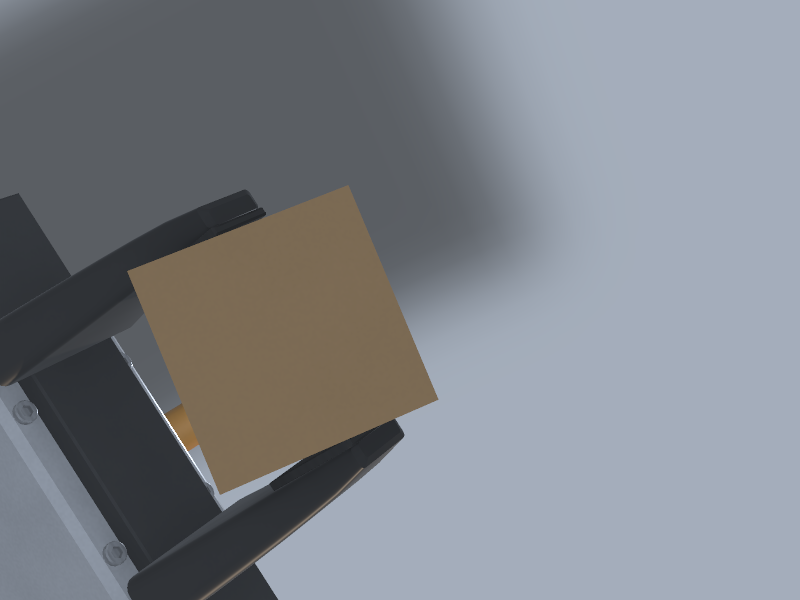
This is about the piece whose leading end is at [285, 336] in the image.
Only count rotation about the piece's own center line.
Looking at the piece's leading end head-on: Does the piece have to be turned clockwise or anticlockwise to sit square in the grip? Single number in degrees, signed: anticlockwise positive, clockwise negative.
10

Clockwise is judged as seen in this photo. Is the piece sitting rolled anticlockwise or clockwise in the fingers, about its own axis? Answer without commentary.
Clockwise
